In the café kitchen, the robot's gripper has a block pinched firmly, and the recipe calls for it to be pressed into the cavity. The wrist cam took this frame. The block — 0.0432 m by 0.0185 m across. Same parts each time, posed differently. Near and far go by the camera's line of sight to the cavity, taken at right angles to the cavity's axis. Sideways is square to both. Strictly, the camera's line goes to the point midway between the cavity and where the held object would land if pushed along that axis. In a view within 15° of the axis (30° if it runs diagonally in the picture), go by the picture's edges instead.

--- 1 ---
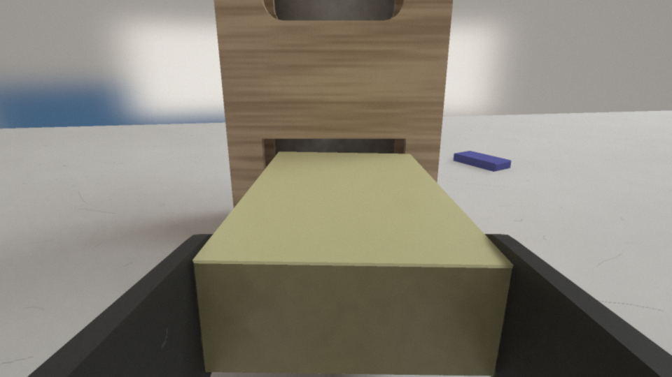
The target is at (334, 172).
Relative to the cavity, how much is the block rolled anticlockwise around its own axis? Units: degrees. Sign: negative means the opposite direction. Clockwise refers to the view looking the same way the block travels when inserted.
-1
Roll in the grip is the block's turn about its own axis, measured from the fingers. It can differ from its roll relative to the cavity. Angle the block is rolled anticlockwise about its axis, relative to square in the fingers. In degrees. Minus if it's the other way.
-1
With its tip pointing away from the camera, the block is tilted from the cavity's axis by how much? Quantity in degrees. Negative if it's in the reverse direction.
1
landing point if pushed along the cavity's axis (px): (343, 175)
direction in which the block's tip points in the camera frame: [0.00, -0.28, 0.96]
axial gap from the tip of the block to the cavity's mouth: 5.1 mm

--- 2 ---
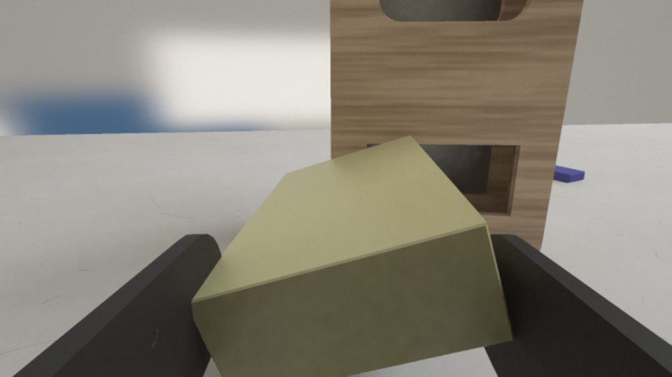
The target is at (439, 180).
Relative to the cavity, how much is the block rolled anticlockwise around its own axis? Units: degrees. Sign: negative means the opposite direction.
18
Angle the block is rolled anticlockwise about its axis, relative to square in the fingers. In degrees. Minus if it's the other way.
18
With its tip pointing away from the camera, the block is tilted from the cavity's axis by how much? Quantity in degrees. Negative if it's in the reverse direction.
0
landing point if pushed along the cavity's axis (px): (354, 180)
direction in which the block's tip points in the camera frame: [0.06, -0.28, 0.96]
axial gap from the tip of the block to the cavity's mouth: 0.1 mm

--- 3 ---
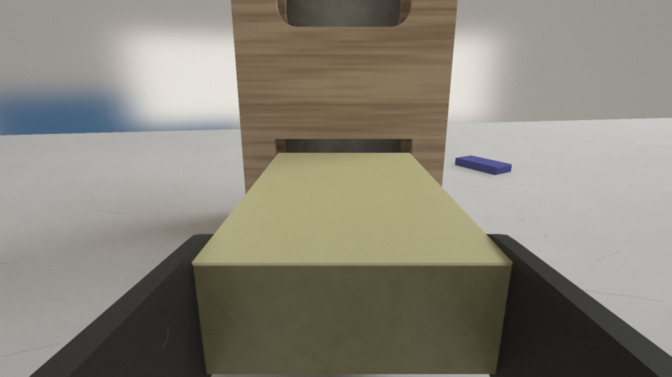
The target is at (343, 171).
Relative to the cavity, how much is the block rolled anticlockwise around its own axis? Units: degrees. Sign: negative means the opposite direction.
0
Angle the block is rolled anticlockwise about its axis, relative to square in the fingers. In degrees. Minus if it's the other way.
0
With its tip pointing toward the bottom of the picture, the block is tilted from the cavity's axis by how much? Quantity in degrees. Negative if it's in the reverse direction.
0
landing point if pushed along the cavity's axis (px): (343, 171)
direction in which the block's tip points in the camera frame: [0.00, -0.28, 0.96]
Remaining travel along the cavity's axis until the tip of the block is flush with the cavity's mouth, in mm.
Unclear when looking along the axis: roughly 6 to 21 mm. A look from the side would help.

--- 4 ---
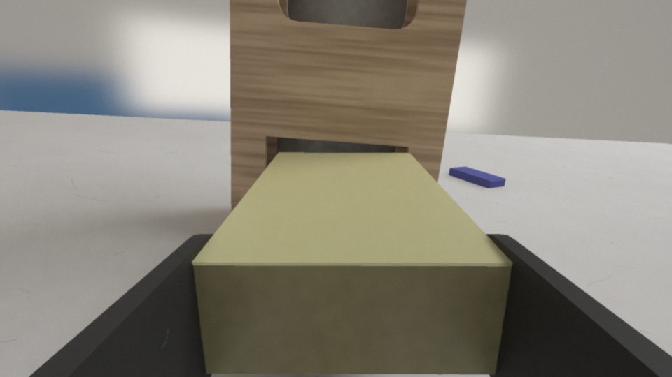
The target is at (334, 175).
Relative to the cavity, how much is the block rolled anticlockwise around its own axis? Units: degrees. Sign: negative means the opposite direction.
4
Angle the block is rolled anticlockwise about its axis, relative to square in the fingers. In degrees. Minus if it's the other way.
0
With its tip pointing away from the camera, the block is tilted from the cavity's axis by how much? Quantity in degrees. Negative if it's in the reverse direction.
0
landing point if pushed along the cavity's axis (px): (343, 175)
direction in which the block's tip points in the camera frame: [0.00, -0.28, 0.96]
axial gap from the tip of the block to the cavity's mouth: 5.1 mm

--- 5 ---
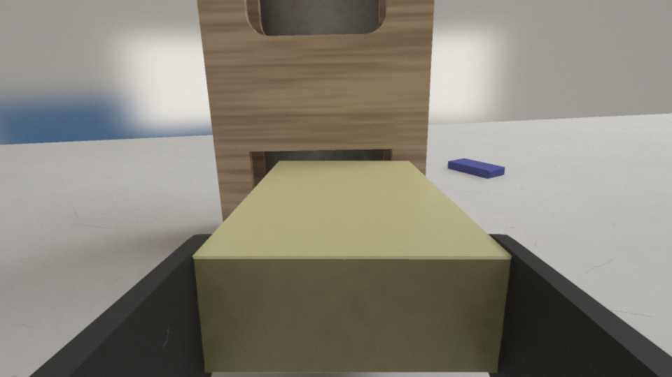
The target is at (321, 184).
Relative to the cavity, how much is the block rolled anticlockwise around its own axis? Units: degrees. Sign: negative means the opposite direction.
-1
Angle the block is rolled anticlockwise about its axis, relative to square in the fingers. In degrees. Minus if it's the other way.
0
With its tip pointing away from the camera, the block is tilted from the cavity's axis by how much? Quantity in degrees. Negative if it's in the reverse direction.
3
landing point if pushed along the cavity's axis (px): (343, 183)
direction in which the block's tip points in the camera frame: [0.00, -0.23, 0.97]
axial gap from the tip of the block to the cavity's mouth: 4.7 mm

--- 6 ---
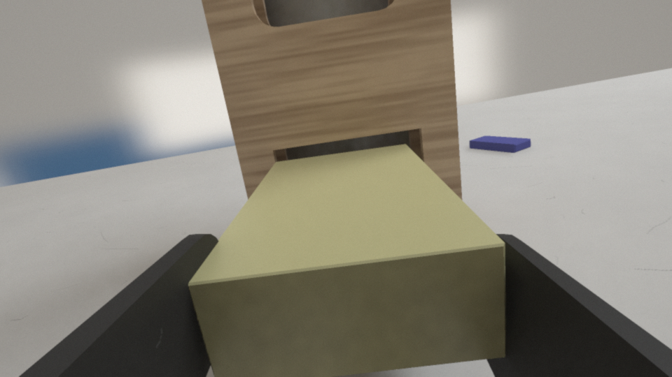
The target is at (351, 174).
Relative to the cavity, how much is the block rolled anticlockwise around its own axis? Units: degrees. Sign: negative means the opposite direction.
-1
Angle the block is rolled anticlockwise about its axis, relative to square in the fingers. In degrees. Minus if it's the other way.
8
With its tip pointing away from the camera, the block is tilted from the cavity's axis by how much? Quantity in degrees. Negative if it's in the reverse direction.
0
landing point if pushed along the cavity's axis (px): (344, 179)
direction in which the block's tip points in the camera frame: [0.00, -0.28, 0.96]
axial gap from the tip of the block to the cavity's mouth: 0.2 mm

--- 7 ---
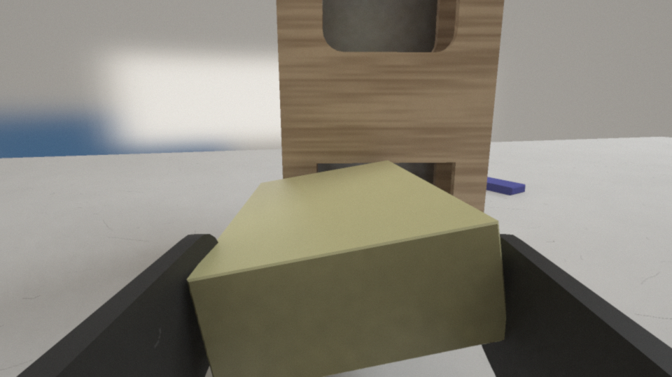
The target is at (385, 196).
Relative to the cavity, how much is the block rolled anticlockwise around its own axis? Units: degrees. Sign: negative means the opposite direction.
9
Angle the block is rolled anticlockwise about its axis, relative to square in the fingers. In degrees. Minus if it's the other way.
10
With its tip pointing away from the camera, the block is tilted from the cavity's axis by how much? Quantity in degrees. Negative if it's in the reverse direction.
2
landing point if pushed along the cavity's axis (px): (329, 193)
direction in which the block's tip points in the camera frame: [-0.07, -0.18, 0.98]
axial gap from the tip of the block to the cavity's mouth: 5.3 mm

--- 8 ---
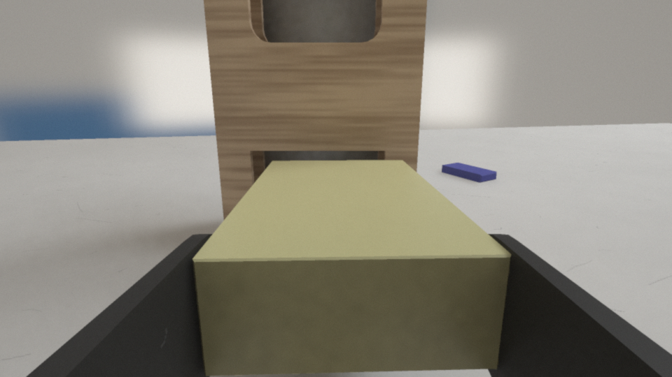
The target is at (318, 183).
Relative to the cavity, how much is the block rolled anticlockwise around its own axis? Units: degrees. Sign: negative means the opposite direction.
0
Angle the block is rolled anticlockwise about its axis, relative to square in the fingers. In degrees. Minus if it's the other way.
0
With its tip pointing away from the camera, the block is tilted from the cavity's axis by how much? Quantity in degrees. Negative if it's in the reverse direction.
2
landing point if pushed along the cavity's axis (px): (337, 178)
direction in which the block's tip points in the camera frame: [-0.03, -0.24, 0.97]
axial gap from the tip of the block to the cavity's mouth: 11.7 mm
